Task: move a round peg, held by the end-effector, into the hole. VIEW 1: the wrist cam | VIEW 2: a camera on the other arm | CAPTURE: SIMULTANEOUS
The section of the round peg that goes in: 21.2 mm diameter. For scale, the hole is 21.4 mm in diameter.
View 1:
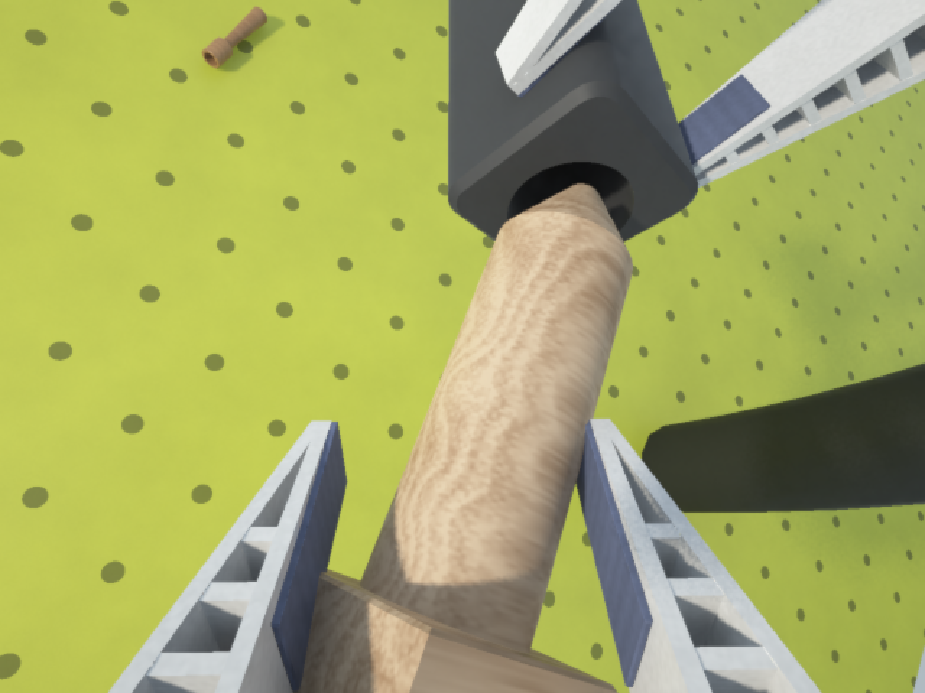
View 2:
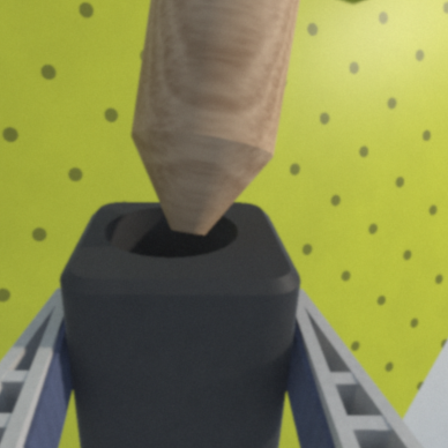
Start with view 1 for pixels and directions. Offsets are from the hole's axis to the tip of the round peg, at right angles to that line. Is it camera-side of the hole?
Yes.

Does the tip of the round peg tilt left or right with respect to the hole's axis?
right

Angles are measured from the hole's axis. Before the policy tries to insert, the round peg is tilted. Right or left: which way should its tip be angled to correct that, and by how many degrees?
Left, 22 degrees

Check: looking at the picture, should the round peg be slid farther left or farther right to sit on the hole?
Farther left

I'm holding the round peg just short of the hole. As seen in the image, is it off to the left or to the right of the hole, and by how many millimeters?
To the right, 2.6 mm

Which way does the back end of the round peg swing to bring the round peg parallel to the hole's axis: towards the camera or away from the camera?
towards

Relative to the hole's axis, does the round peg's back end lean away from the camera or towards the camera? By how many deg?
2° away
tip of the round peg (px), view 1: (583, 195)
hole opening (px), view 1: (569, 212)
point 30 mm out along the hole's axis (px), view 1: (593, 364)
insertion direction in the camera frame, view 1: [-0.01, -0.85, 0.52]
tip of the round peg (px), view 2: (188, 231)
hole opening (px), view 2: (171, 228)
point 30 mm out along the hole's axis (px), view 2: (170, 19)
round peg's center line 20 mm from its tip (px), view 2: (209, 97)
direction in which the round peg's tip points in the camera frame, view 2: [-0.15, 0.99, 0.08]
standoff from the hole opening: 1.3 mm
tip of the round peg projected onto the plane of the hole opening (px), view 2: (188, 239)
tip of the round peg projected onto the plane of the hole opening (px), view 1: (582, 189)

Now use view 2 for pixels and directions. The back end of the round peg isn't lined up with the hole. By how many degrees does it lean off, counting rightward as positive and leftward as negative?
+9°

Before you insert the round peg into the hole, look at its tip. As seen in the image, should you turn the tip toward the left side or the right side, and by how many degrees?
The right side, 9 degrees
